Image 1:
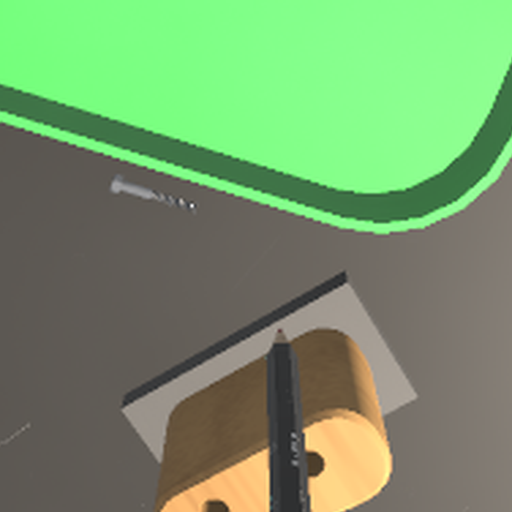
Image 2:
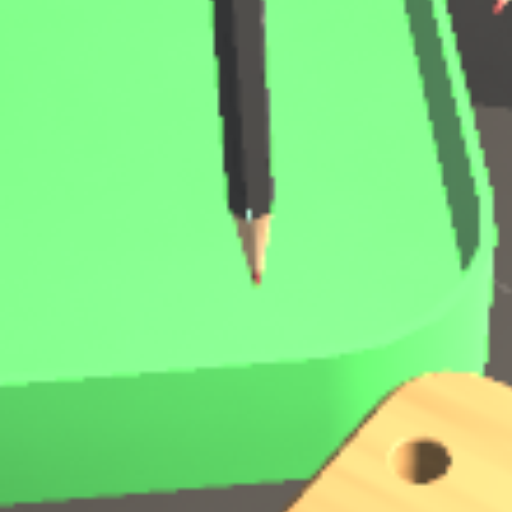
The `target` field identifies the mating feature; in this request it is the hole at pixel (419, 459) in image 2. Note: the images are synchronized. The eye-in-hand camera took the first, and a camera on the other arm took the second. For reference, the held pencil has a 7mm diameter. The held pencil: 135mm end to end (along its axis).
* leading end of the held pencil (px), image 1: (280, 329)
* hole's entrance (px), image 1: (308, 464)
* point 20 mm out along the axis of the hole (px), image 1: (312, 504)
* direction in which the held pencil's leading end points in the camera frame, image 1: [0.09, -0.43, 0.90]
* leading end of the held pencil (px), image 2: (256, 287)
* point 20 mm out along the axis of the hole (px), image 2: (423, 356)
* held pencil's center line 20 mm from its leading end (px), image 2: (249, 182)
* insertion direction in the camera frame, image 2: [0.04, 0.65, 0.76]
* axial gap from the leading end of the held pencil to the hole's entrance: 1.5 mm
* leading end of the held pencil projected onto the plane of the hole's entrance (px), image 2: (257, 294)
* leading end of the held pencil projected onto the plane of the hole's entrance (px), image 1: (280, 326)

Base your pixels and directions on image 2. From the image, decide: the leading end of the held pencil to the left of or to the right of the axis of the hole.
left

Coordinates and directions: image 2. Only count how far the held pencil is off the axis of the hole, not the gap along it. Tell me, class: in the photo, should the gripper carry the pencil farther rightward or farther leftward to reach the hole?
It should carry it farther rightward.

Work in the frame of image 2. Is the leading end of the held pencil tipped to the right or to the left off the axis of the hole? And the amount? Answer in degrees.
0°

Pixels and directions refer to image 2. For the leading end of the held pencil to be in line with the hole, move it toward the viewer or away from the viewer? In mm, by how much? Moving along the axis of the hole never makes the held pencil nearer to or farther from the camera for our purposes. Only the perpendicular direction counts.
31.4 mm toward

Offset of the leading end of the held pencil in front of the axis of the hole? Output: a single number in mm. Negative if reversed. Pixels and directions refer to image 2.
-31.4

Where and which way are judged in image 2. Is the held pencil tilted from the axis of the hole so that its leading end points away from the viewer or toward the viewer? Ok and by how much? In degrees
0°

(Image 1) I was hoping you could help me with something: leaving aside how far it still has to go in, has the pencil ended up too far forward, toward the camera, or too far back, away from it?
forward

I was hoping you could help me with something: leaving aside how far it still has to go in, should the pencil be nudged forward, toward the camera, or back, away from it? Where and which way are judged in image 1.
back
